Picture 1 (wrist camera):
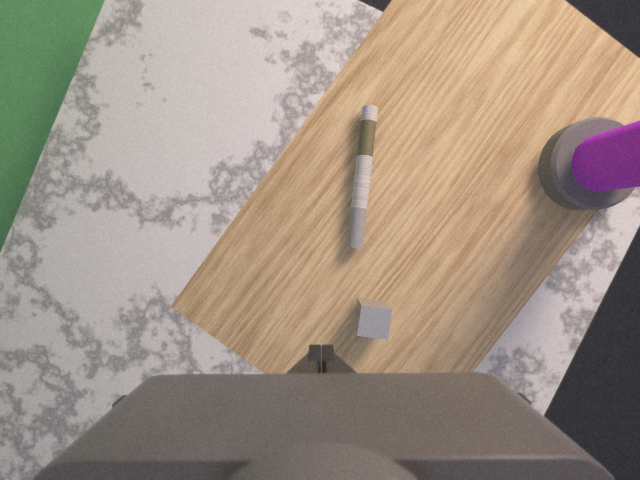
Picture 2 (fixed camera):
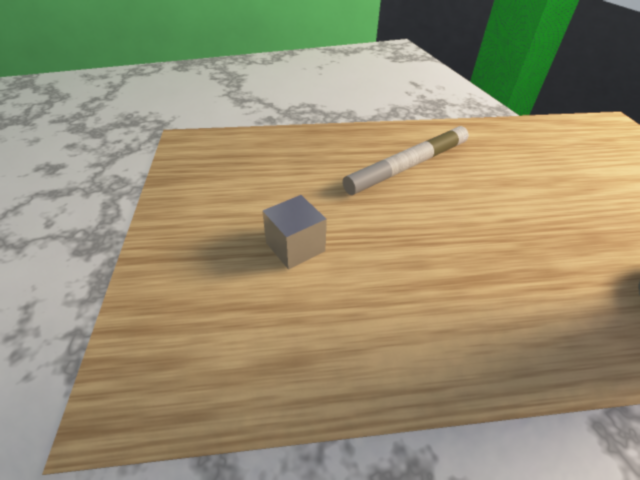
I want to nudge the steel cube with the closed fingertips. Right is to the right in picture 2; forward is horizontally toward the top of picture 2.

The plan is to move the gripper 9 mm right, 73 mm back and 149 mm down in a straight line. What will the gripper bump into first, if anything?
The steel cube
